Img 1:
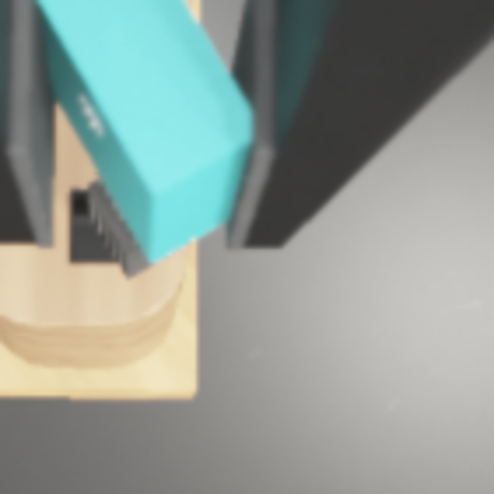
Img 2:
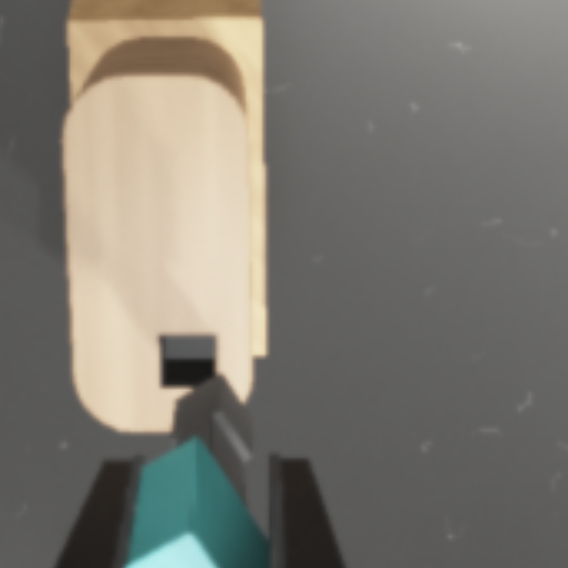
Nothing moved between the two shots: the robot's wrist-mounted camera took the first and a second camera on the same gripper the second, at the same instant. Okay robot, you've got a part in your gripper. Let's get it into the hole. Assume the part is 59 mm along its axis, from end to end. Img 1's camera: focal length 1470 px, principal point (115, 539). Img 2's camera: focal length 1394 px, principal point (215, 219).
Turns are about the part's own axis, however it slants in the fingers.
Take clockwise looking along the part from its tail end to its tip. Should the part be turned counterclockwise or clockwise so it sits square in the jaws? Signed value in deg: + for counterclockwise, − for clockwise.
-31
